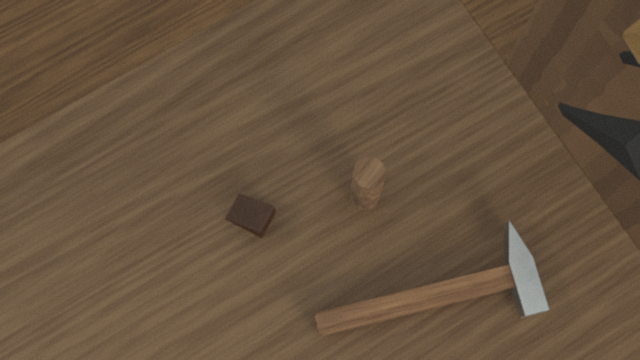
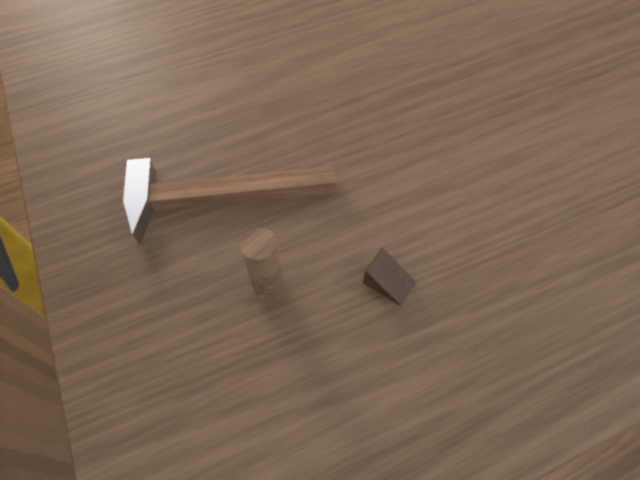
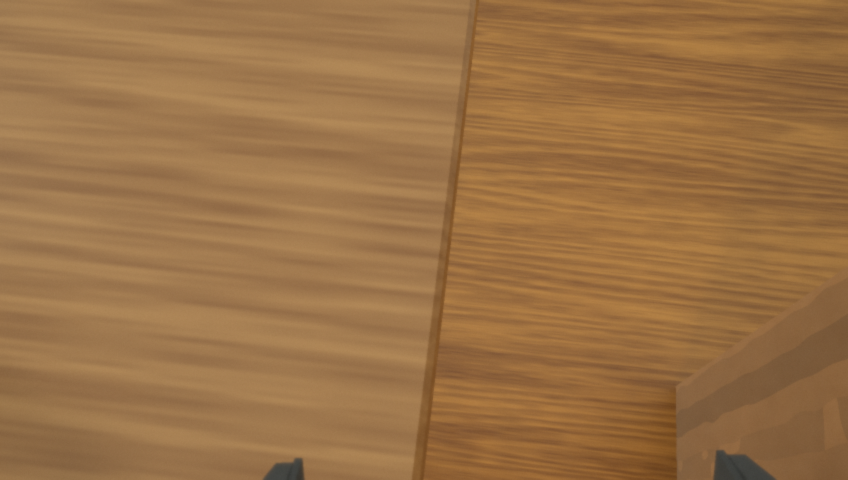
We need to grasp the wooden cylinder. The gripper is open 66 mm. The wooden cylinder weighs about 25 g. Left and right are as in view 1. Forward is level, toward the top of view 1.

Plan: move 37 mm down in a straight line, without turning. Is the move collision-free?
Yes.
